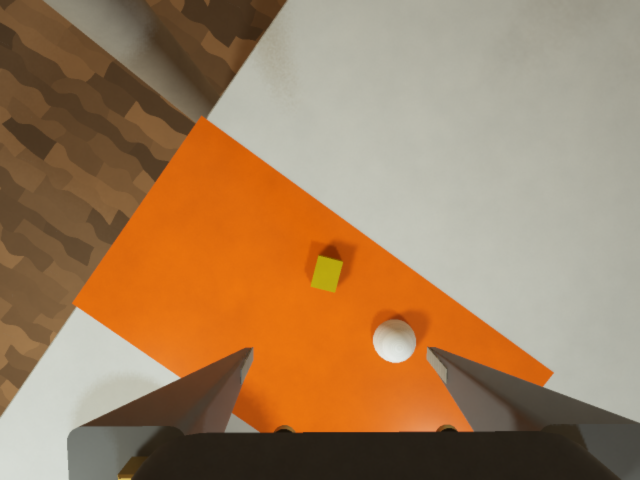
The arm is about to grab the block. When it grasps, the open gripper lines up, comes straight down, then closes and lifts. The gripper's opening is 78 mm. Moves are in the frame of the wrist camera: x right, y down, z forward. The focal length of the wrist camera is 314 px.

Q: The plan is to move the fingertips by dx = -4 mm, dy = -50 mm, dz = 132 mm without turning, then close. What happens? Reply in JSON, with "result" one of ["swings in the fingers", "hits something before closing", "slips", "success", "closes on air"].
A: {"result": "closes on air"}

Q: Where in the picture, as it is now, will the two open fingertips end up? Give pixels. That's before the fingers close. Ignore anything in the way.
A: [281, 241] and [370, 241]

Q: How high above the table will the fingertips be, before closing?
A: 5 mm

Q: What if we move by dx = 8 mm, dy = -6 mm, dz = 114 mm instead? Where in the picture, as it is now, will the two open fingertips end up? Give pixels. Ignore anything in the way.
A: [293, 295] and [389, 295]
